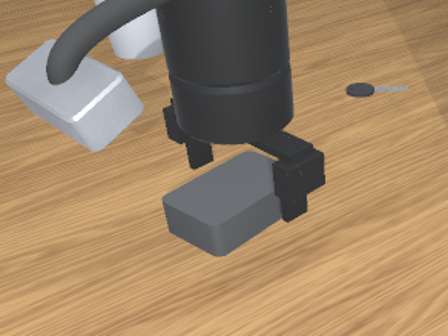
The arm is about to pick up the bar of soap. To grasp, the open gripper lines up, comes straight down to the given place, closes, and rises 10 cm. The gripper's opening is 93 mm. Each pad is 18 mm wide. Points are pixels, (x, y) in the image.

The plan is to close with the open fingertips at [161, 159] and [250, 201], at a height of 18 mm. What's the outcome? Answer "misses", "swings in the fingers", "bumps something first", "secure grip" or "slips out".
bumps something first
